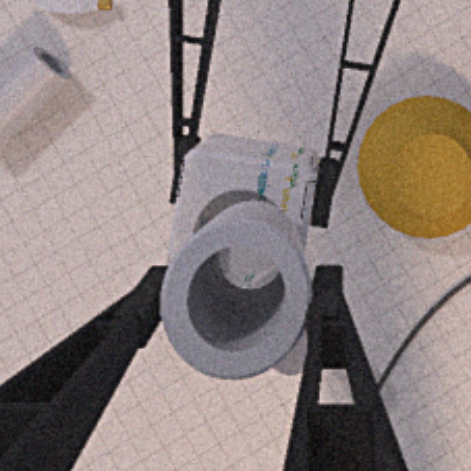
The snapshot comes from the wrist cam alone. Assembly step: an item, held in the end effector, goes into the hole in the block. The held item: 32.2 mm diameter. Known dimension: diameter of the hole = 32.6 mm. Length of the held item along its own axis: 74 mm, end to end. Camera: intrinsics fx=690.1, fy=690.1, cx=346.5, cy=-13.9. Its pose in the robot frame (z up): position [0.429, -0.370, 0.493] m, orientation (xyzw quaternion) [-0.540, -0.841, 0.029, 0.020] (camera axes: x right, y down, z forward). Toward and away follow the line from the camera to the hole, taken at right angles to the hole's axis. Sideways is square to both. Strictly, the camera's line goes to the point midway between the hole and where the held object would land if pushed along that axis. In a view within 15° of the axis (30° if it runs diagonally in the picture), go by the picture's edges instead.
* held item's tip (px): (251, 253)
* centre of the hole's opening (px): (240, 238)
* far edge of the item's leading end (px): (228, 303)
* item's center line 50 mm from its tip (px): (243, 279)
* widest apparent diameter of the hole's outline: 98 px
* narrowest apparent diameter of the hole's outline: 96 px
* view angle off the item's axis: 7°
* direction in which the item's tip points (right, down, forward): [-0.09, 0.25, 0.96]
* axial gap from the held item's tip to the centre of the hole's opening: 14 mm
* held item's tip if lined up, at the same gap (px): (233, 252)
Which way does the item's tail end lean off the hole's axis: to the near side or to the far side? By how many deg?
near side, 13°
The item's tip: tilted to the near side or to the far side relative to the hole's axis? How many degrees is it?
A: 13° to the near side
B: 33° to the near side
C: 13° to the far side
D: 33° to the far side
C
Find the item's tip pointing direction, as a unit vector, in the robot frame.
[0.20, -0.01, -0.98]
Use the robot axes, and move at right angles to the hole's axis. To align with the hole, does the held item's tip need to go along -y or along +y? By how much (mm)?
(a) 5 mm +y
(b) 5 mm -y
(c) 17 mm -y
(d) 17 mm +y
b
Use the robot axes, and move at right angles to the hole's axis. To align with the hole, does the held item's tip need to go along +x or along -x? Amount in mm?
+x, 2 mm
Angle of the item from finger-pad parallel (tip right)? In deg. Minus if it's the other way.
-7
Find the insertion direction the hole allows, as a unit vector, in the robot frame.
[-0.03, 0.00, -1.00]
